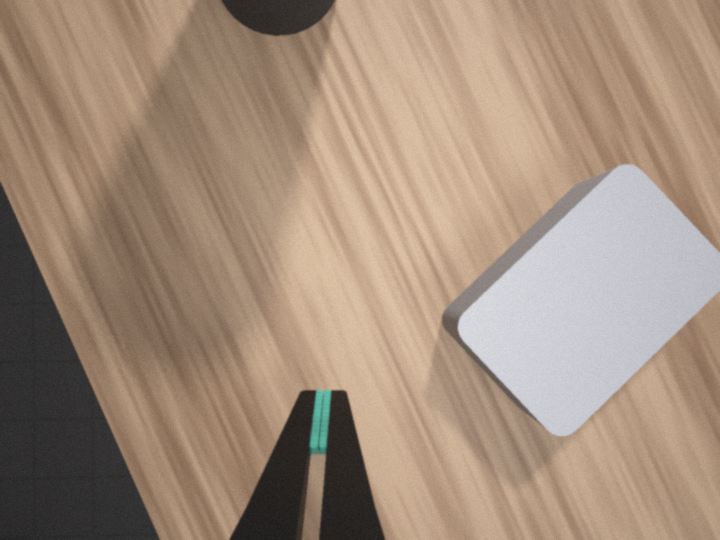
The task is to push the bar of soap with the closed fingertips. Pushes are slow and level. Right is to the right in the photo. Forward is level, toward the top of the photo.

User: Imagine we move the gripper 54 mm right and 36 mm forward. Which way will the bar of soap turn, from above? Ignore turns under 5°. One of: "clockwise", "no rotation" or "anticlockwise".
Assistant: clockwise
